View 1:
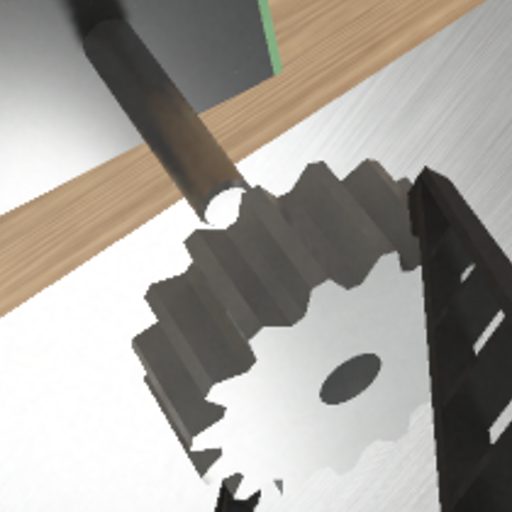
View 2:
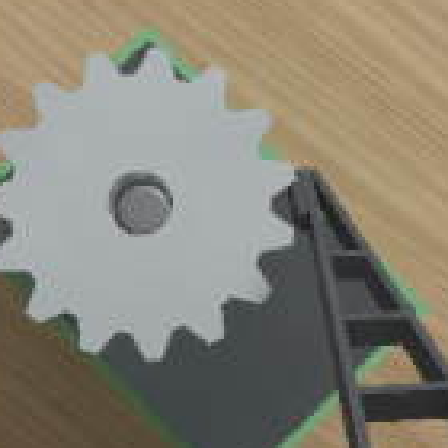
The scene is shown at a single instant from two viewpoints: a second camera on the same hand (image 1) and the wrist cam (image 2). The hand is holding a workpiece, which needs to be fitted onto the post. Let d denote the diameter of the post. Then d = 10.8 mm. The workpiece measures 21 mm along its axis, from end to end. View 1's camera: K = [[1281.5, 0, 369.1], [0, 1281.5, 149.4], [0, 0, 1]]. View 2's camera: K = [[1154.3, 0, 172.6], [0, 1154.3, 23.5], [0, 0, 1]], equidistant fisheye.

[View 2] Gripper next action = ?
It's lined up and straight, so slide it straight on.
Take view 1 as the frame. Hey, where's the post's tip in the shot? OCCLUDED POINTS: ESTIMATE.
(227, 206)
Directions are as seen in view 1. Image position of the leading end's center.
(284, 287)
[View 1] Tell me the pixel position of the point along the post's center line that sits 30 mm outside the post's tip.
(313, 325)
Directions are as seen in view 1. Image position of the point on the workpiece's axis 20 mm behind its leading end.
(346, 373)
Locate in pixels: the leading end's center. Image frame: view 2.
(142, 207)
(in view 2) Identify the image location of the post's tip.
(144, 210)
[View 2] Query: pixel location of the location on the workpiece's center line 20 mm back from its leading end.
(140, 203)
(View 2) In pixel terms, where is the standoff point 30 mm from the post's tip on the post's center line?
(141, 204)
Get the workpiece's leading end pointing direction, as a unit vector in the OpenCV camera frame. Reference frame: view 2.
[-0.01, 0.19, 0.98]
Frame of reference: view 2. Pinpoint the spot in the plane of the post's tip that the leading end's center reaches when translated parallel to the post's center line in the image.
(144, 211)
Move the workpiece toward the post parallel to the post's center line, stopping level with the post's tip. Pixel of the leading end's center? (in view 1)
(227, 206)
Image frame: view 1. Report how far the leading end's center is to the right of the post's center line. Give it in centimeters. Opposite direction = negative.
-0.01
